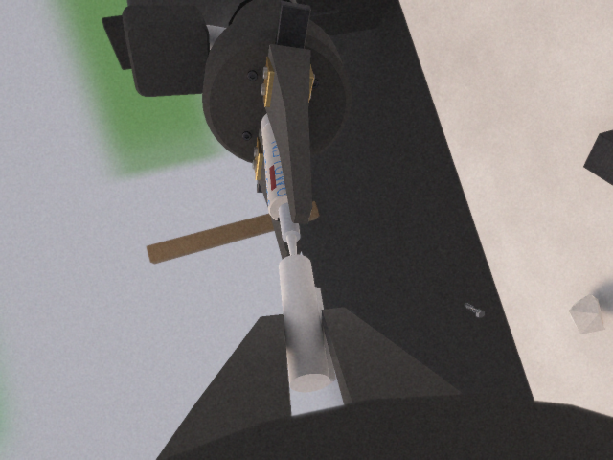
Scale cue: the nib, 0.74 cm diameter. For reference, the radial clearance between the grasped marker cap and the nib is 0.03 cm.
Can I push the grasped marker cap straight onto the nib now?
Yes. It's lined up and straight, so slide it straight on.
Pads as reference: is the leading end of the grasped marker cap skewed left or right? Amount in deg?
0°
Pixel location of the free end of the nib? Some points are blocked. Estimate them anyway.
[293, 257]
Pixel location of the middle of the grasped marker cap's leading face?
[294, 264]
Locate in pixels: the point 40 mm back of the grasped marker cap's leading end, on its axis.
[308, 374]
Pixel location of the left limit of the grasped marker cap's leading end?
[278, 266]
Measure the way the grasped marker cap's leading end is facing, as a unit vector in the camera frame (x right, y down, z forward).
[-0.12, -0.71, 0.70]
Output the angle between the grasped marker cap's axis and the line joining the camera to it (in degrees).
50°
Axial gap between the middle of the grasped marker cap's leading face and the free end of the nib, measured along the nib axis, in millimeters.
3 mm
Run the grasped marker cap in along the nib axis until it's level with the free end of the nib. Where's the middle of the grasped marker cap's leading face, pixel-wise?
[293, 257]
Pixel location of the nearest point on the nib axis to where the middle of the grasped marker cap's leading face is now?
[294, 264]
